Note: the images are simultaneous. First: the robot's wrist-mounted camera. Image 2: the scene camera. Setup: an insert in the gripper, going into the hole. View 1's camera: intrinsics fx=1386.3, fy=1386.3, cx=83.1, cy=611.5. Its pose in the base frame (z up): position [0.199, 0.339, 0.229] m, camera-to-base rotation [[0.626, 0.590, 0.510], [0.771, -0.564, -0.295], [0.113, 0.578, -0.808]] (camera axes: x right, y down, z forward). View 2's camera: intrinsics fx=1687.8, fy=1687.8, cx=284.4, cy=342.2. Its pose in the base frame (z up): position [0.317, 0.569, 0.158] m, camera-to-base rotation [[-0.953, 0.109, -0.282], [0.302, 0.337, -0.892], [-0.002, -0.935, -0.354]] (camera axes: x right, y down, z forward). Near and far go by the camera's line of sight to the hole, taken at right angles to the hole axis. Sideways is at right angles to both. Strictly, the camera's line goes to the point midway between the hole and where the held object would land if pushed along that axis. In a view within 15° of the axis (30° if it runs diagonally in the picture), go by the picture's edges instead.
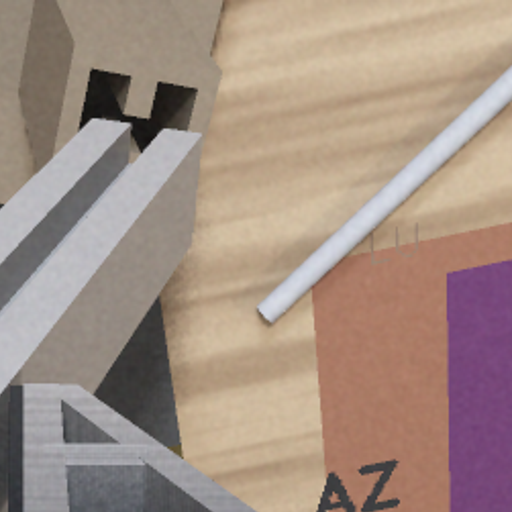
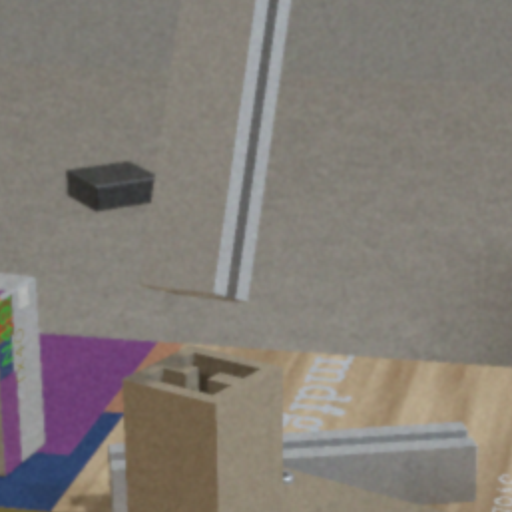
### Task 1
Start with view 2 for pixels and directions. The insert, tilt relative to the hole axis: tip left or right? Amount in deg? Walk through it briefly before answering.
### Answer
Tip at [193, 295]
30 mm back along its center line: [220, 106]
If it were straight, that would be at [189, 107]
The difference has a component of 31.8 px right
At about 6.48 px/mm, that's 31.8 / 6.48 = 4.9 mm
Its rear end leans asin(4.9 / 30) = 9° that way, so its tip points left
Final answer: Left, 9°
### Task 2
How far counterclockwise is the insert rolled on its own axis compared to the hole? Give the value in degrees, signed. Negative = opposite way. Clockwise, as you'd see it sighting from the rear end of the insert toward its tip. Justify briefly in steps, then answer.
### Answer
Across its tip, its midline runs from [157, 290] to [230, 299]
Matched to the hole, that would run from [161, 291] to [227, 298]
So it's rolled about 9° counterclockwise
Final answer: 9
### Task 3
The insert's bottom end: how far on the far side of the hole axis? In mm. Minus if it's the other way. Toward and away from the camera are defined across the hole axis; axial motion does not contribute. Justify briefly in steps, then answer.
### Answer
View 2: tip at [193, 295], hole at [203, 373]
View 1: tip at [144, 180], hole at [132, 134]
Let g be the gap along the axis, d the offset away from view 2's camera, and s the offset to the right in view 2
s ≈ -1.2 mm
In view 2 it looks 12.3 mm out along the axis: 0.93 g + 0.37 d = 12.3
In view 1 it looks -1.1 mm across the axis (right is positive): -1.0 d + 0.03 s = -1.1
Solving: g = 12.8 mm, d = 1.1 mm
Final answer: 1.1
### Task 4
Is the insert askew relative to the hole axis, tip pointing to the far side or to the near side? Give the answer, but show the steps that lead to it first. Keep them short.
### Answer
If it were straight, the insert would be seen about 71° from end-on
It's seen about 93° from end-on
Its rear end leans 93 - 71 = 22° to the far side, so its tip points to the near side
Final answer: Near side
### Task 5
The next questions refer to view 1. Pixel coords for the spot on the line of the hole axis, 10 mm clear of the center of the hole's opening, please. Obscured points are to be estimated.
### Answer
[144, 159]
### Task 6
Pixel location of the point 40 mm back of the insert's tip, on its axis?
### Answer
[33, 316]
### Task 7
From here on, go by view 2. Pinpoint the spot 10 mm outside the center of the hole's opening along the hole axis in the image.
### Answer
[201, 314]
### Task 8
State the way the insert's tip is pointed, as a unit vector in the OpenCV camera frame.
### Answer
[-0.14, 0.99, -0.02]
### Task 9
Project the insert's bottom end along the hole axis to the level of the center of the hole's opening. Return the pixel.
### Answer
[195, 371]
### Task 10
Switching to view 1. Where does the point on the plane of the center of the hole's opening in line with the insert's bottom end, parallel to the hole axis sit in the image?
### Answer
[128, 146]
